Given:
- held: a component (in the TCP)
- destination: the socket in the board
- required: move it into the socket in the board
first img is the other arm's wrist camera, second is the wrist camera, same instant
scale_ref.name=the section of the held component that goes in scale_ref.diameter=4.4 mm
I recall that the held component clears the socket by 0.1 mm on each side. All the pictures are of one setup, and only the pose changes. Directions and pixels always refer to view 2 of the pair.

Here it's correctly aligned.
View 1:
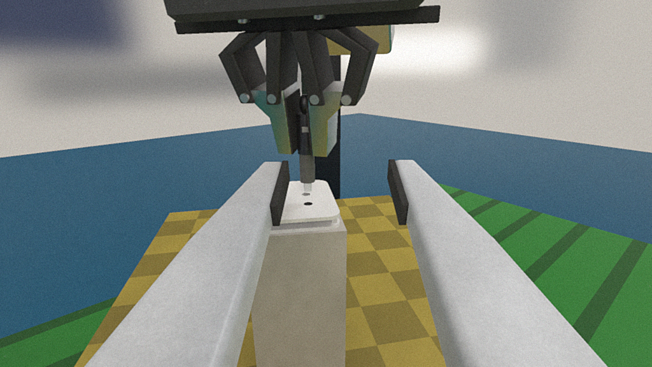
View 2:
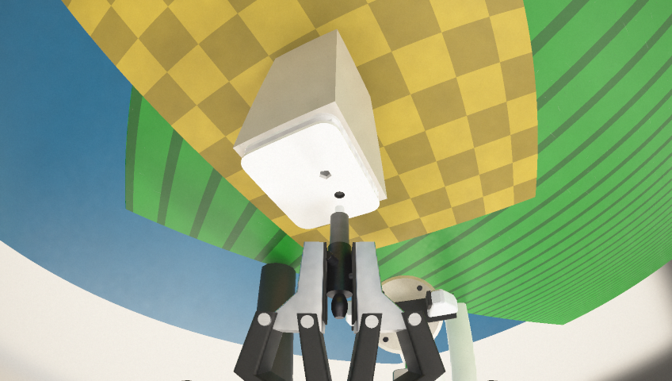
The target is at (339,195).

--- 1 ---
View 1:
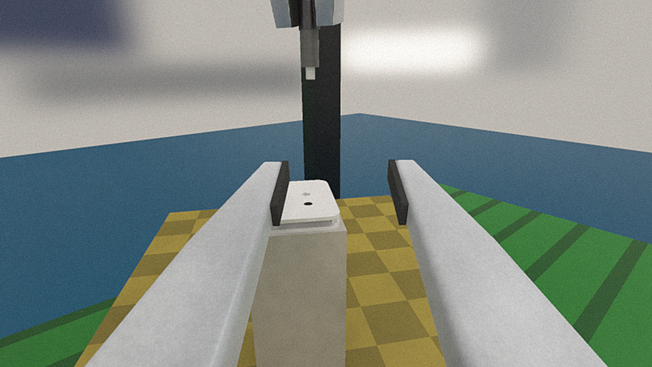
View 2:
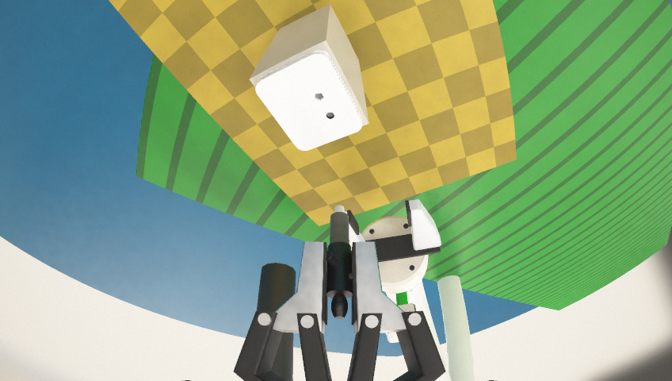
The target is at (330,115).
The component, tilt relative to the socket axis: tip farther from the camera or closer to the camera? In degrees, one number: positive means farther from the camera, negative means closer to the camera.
1
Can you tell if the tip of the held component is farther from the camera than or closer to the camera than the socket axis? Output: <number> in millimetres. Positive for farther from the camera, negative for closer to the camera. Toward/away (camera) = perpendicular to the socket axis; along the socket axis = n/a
6
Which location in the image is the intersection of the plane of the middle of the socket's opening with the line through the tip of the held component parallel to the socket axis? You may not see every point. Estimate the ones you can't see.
(338,123)

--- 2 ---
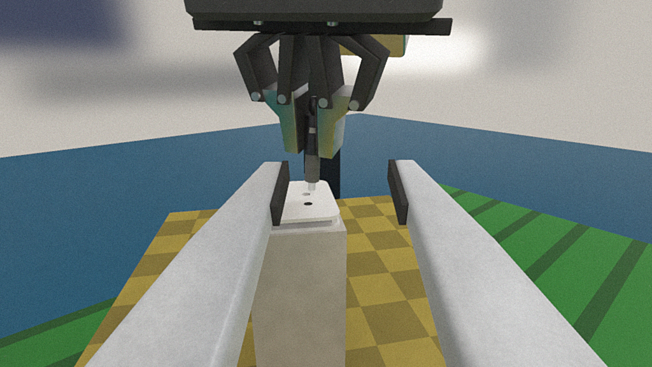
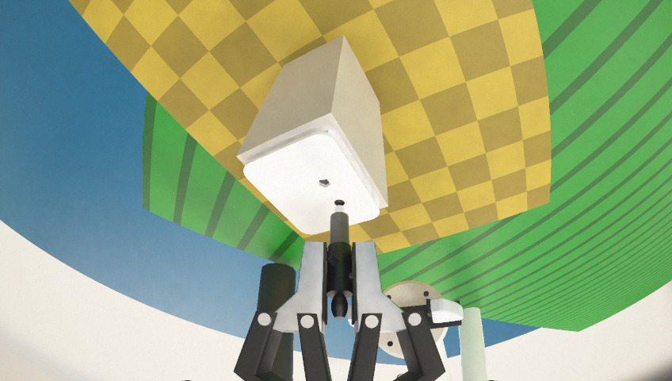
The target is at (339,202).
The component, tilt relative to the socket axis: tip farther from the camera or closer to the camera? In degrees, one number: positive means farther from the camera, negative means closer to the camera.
0
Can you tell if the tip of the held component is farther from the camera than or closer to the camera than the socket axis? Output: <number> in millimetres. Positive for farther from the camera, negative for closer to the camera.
-5
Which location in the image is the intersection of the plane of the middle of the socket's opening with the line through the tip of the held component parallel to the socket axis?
(340,196)

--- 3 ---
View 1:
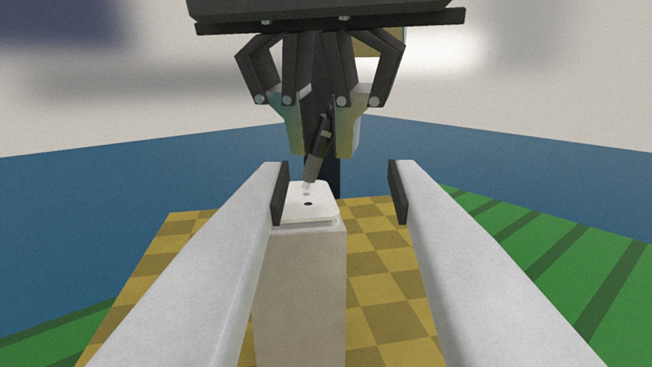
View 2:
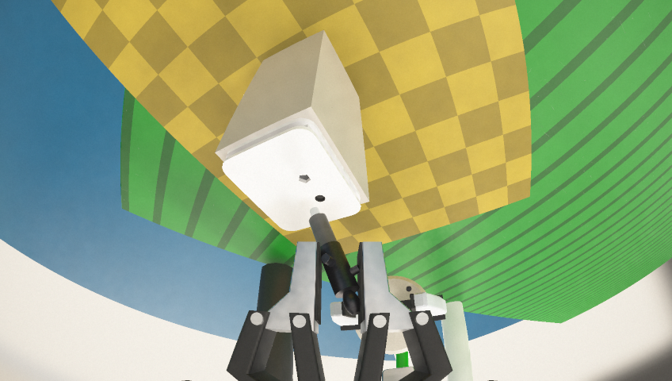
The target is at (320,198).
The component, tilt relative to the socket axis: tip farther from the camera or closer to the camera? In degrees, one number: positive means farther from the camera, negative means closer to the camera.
2
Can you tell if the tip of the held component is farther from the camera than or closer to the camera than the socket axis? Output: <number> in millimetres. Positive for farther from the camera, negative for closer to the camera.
-2
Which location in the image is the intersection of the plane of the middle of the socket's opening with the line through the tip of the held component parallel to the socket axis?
(315,195)
